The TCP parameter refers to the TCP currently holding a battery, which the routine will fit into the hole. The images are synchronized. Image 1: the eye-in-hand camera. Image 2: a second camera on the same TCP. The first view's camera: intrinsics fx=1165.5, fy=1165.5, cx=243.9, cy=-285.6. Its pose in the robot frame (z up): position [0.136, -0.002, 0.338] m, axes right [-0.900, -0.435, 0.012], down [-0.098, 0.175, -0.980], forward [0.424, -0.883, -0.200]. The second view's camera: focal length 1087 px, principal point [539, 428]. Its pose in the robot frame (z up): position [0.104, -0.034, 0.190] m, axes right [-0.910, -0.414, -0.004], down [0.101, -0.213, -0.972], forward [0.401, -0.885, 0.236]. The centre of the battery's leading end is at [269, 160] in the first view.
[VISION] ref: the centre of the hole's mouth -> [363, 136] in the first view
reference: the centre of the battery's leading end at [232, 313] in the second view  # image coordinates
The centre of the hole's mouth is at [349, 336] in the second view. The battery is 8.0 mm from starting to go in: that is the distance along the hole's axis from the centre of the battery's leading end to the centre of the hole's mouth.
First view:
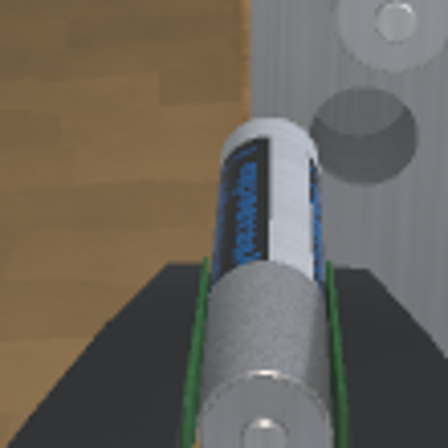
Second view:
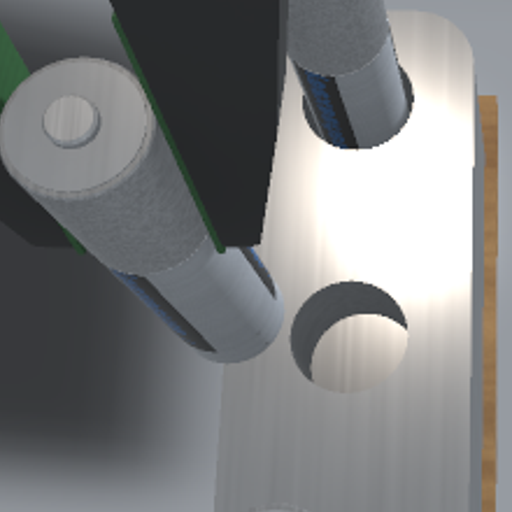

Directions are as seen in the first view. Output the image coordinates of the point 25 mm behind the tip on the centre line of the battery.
[267, 274]
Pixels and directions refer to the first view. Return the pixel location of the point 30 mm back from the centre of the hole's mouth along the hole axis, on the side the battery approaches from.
[379, 266]
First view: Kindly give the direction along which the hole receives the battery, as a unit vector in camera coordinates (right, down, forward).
[0.03, -0.20, 0.98]
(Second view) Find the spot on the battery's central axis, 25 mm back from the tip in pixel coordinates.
[169, 238]
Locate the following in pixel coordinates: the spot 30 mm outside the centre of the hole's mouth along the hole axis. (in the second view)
[302, 253]
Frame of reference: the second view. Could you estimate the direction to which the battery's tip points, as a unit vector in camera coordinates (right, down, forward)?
[0.01, 0.24, 0.97]
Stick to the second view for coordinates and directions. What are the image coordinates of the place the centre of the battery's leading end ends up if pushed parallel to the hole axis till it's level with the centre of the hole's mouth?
[248, 332]
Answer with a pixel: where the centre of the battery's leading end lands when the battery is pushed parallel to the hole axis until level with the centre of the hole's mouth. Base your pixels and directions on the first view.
[270, 130]
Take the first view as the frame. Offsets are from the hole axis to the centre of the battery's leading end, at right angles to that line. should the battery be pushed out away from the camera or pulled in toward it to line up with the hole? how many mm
pushed out away from the camera, 1.7 mm
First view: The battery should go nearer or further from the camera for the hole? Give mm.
Further, 1.7 mm.
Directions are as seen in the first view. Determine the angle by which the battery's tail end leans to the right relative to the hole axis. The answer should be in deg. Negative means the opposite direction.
0
